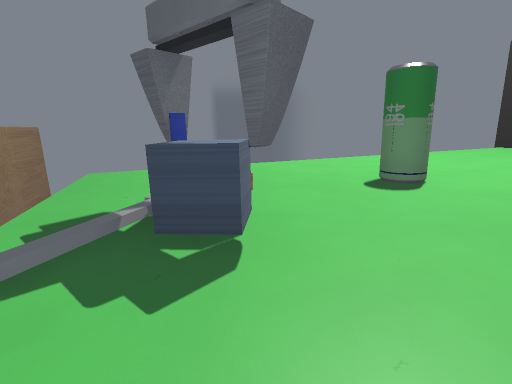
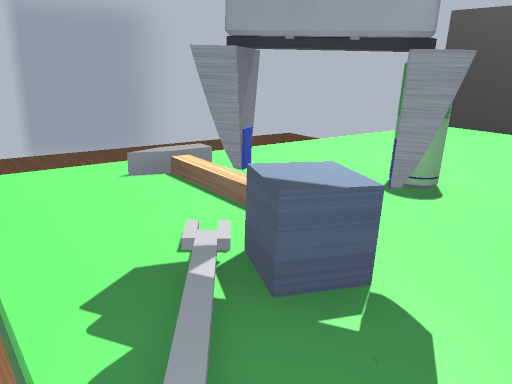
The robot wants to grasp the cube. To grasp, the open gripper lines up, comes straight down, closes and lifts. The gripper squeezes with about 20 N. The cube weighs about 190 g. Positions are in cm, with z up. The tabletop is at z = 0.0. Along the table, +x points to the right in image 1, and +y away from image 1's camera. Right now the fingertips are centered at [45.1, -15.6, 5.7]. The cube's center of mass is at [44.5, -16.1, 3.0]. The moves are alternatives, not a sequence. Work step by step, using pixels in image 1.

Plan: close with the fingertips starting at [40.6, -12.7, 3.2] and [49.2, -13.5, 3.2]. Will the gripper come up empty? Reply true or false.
Open fingertips: [168, 173] and [267, 172]
Their height above the table: 3.2 cm
Way in: clear.
The fingers overlap it by 2.8 cm from their tips.
Width at the pads: 5.9 cm
Once gripped, the pads press on it head-on.
Weight: about 190 g
Center of mass: [206, 182], 2.9 cm horizontally from the middle of where it's gripped
The pads can hold that.
Answer: false

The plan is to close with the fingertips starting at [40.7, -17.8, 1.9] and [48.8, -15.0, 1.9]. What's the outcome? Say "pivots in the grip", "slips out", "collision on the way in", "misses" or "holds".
Open fingertips: [149, 203] and [264, 191]
Their height above the table: 1.9 cm
Way in: clear.
The fingers overlap it by 4.1 cm from their tips.
Width at the pads: 7.4 cm
Once gripped, the pads press on it head-on.
Weight: about 190 g
Center of mass: [206, 182], 0.4 cm horizontally from the middle of where it's gripped
The pads can hold that.
Answer: holds

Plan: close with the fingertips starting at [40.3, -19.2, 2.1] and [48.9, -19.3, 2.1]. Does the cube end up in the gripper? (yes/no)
Open fingertips: [135, 206] and [267, 203]
Their height above the table: 2.1 cm
Way in: clear.
The fingers overlap it by 3.9 cm from their tips.
Width at the pads: 5.9 cm
Once gripped, the pads press on it head-on.
Weight: about 190 g
Center of mass: [206, 182], 2.9 cm horizontally from the middle of where it's gripped
The pads can hold that.
Answer: yes

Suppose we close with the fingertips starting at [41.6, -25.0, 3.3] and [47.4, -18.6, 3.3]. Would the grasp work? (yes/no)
Open fingertips: [107, 213] and [243, 183]
Their height above the table: 3.3 cm
Way in: a finger hits the cube at [240, 142].
Answer: no

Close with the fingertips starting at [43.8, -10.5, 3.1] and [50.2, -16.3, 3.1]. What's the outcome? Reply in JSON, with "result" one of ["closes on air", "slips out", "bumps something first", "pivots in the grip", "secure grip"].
Open fingertips: [208, 170] and [282, 179]
Their height above the table: 3.1 cm
Way in: clear.
The fingers overlap it by 2.9 cm from their tips.
They meet a corner or a slope.
That's too steep for friction to hold.
Answer: {"result": "slips out"}

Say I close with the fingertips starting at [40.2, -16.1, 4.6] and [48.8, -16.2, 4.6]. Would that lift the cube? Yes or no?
Open fingertips: [147, 162] and [263, 159]
Their height above the table: 4.6 cm
Way in: clear.
The fingers overlap it by 1.4 cm from their tips.
Width at the pads: 6.1 cm
Once gripped, the pads press on it about 5° from head-on.
Weight: about 190 g
Center of mass: [206, 182], 0.1 cm horizontally from the middle of where it's gripped
The pads can hold that.
Answer: Yes
